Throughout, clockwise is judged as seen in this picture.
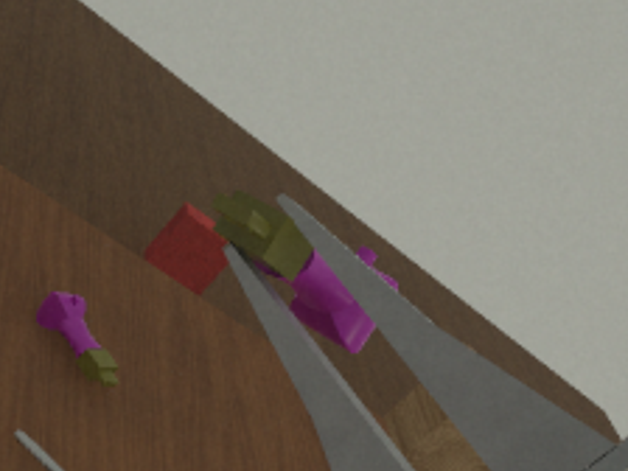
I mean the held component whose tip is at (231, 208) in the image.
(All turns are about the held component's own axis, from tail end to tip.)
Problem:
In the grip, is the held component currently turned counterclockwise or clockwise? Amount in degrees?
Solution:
20° counterclockwise
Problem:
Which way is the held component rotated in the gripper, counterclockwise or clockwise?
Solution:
Counterclockwise
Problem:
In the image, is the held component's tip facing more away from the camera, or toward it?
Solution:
Toward
